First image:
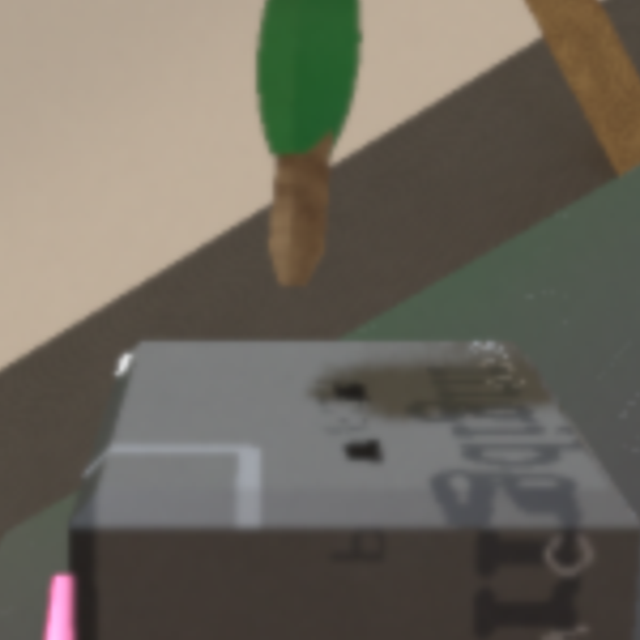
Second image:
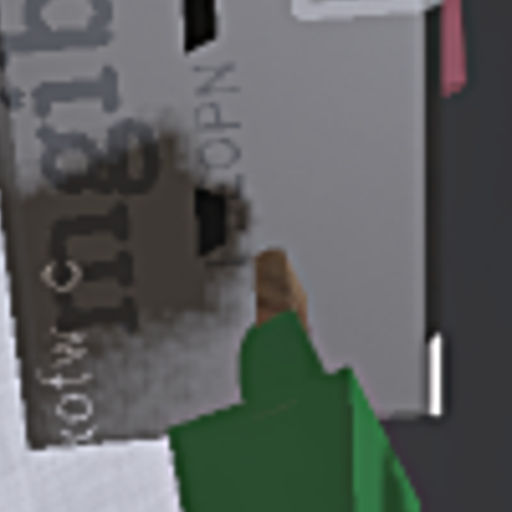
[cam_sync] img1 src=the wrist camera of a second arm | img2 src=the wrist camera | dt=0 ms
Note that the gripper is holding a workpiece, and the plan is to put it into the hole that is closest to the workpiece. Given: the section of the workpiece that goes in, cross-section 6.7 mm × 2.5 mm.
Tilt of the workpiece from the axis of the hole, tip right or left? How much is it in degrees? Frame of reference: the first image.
4° left
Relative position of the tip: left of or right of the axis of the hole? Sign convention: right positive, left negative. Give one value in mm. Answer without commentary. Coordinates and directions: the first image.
-5.0
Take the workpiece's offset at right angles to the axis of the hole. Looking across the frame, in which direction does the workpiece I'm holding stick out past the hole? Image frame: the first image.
To the left.
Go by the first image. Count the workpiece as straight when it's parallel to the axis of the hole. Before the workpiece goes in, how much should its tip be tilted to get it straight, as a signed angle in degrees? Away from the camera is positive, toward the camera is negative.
+9°
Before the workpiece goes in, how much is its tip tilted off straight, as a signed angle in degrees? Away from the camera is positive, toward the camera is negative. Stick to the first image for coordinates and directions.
-9°
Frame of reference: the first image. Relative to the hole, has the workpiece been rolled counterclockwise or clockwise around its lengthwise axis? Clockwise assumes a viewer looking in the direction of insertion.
counterclockwise
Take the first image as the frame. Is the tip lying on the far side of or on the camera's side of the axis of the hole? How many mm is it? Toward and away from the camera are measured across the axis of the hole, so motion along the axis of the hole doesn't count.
0.4 mm to the camera's side
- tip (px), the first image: (290, 285)
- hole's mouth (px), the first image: (350, 392)
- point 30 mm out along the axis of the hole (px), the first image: (357, 11)
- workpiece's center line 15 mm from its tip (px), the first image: (304, 93)
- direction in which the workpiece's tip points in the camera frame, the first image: [-0.07, 0.98, 0.20]
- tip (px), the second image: (280, 261)
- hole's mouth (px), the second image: (211, 221)
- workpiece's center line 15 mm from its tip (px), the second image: (289, 374)
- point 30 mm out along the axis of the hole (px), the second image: (245, 396)
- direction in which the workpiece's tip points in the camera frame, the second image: [-0.04, -0.70, 0.72]
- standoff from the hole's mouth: 9.0 mm
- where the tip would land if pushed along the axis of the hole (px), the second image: (269, 213)
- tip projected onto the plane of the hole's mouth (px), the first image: (290, 393)
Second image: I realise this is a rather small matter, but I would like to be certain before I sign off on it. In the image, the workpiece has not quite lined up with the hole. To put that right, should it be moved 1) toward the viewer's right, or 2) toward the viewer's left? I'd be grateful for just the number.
2
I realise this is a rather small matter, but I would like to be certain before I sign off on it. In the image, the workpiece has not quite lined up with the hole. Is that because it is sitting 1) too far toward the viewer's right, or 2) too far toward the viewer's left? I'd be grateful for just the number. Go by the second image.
1
